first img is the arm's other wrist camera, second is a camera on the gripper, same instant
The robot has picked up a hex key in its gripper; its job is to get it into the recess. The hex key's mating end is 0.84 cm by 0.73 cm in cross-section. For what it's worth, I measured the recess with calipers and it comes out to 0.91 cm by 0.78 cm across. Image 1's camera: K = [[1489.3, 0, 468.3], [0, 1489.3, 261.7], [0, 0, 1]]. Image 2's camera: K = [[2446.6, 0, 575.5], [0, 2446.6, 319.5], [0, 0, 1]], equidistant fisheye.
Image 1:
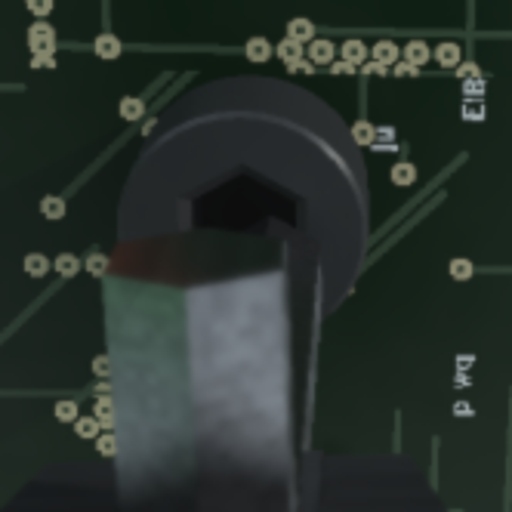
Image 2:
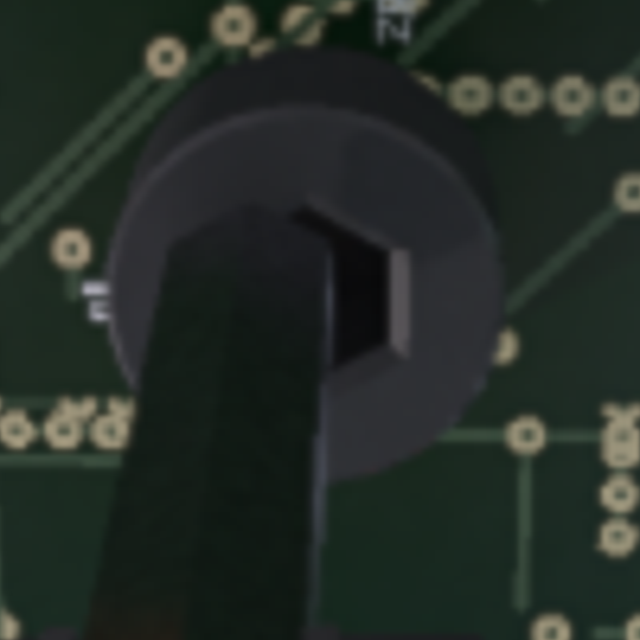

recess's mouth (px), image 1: (242, 233)
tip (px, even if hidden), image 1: (272, 267)
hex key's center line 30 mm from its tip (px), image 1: (241, 440)
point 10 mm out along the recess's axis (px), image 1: (232, 282)
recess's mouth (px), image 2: (305, 303)
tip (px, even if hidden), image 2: (252, 281)
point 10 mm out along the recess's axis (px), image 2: (296, 386)
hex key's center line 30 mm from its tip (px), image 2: (207, 619)
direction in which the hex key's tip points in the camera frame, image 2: [-0.07, -0.40, 0.91]
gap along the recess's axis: 2 mm
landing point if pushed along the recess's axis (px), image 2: (255, 265)
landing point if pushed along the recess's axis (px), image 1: (274, 256)
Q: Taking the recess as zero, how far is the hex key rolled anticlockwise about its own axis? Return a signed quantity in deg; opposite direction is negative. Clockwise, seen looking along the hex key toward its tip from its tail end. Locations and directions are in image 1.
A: 1.6
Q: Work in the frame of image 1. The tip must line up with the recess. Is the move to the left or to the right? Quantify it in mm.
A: left, 3 mm
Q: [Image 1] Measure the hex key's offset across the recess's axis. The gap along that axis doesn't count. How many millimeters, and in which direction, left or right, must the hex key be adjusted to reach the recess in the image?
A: 3 mm, left
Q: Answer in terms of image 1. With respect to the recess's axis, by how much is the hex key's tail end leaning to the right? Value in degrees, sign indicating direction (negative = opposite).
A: -0.6
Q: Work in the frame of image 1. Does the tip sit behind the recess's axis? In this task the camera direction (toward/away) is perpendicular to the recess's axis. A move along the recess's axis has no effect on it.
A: yes
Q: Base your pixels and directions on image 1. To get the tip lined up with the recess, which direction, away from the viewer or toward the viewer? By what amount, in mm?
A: toward, 1 mm
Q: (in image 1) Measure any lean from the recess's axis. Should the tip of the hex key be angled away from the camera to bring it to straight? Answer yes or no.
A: no
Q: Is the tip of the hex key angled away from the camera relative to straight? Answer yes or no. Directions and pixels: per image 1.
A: yes
